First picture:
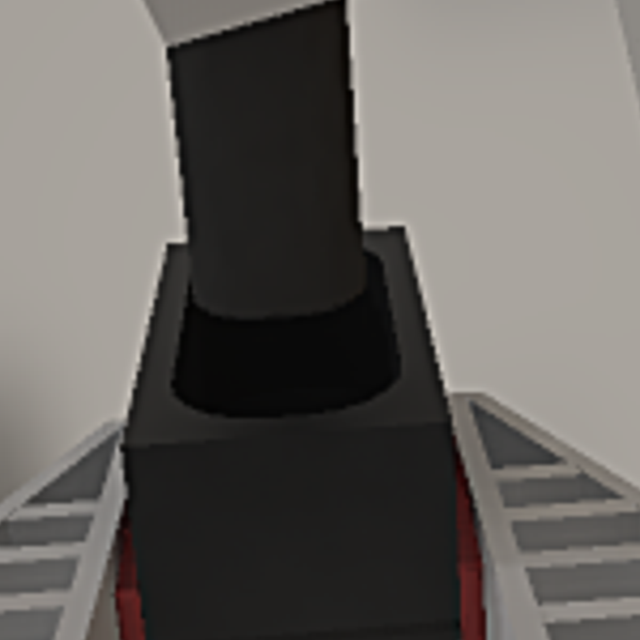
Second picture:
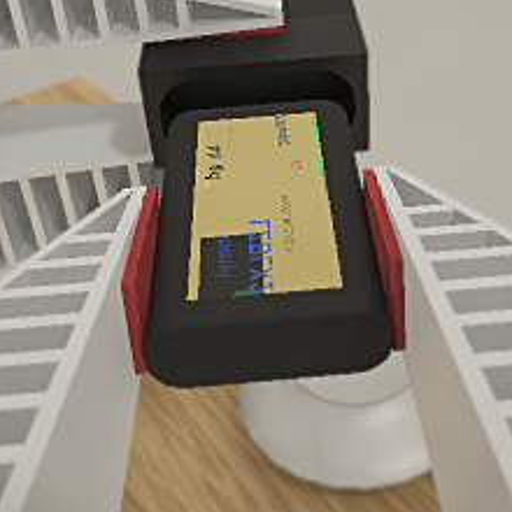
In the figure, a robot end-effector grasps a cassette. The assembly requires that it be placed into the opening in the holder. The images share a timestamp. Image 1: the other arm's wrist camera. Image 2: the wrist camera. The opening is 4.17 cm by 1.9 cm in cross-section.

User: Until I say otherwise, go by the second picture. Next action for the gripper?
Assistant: It's lined up and straight, so guide it straight in.
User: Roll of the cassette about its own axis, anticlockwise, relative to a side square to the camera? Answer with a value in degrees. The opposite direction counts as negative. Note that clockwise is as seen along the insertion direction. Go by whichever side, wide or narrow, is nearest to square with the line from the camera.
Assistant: 2
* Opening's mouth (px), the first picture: (286, 317)
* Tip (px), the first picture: (280, 244)
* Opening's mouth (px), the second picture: (258, 113)
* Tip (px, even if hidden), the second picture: (259, 131)
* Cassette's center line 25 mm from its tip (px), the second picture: (262, 210)
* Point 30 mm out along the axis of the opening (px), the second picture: (262, 203)
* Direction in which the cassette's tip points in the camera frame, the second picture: [-0.06, -0.54, 0.84]
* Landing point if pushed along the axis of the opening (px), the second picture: (258, 113)
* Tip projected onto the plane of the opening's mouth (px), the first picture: (286, 317)
